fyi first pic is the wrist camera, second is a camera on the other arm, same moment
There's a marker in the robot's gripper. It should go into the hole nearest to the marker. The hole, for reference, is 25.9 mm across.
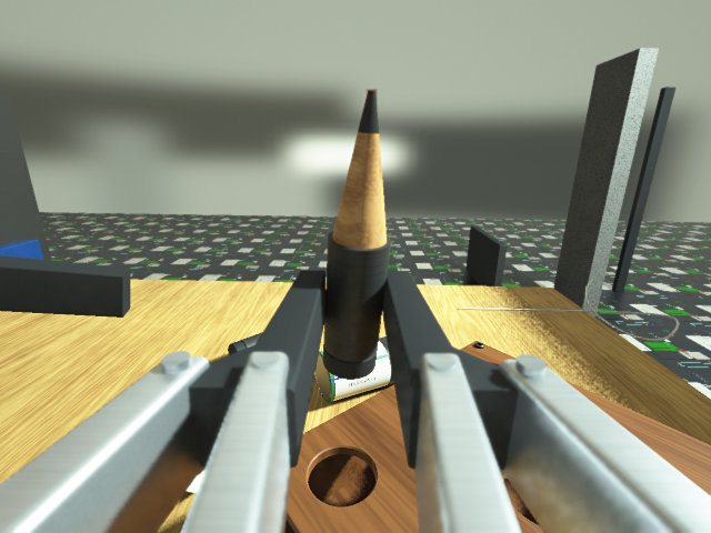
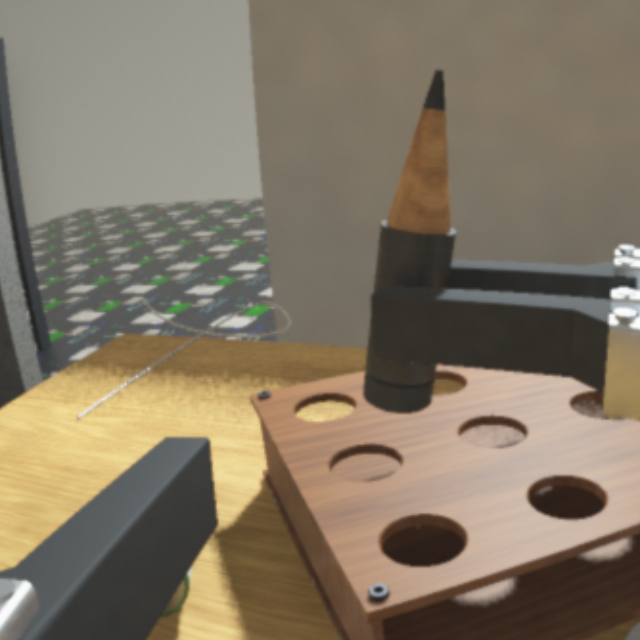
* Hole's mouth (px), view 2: (423, 539)
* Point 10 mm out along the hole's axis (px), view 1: (341, 452)
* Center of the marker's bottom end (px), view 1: (349, 362)
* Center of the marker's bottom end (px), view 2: (396, 400)
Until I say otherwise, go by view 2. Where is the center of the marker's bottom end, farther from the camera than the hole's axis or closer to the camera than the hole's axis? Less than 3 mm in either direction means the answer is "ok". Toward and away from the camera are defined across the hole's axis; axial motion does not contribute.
Farther
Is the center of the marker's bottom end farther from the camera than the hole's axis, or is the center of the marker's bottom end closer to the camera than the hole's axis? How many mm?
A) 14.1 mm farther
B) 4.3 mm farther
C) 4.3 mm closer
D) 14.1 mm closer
B
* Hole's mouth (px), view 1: (341, 473)
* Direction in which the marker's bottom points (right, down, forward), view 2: [-0.13, 0.89, 0.44]
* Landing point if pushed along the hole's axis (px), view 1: (348, 459)
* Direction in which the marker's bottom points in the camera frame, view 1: [-0.07, 0.90, 0.44]
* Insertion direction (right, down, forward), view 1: [-0.01, 0.95, 0.30]
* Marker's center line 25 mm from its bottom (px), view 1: (354, 303)
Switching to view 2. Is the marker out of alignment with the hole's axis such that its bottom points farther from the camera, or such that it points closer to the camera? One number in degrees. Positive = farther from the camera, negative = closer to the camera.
-1
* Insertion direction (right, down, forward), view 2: [0.03, 0.88, 0.46]
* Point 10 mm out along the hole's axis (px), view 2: (421, 511)
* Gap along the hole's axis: 43.8 mm
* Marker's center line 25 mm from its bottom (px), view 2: (407, 312)
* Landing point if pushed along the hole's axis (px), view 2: (404, 531)
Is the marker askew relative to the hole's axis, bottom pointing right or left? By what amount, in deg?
9° left
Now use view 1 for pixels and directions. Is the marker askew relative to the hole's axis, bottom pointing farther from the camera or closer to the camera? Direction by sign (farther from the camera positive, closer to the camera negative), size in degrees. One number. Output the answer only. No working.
9
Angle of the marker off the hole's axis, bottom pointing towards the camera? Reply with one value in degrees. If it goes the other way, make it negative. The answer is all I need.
-9
